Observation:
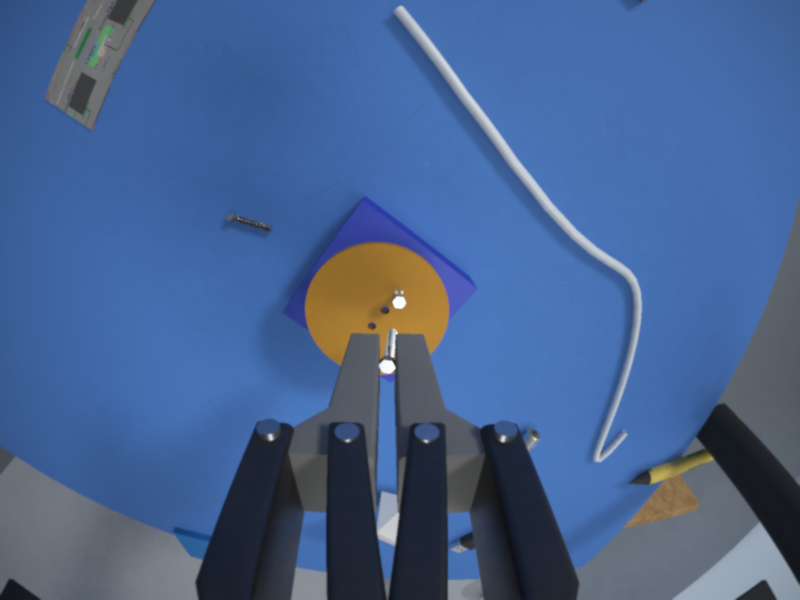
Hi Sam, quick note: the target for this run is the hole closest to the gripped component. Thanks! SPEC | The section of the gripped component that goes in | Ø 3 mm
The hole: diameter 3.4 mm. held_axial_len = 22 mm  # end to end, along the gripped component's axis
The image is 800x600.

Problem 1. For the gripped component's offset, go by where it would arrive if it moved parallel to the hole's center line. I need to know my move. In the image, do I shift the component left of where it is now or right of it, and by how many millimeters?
Left of it, 2.8 mm
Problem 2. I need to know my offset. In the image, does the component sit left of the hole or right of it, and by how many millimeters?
Right of it, 2.8 mm
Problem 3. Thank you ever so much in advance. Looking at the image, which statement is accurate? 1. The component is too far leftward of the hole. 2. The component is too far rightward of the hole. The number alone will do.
2
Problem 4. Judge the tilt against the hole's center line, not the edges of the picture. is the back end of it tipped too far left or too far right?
left
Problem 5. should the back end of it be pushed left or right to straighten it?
right
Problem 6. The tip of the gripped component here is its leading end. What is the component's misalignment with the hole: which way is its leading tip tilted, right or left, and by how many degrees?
Right, 5 degrees
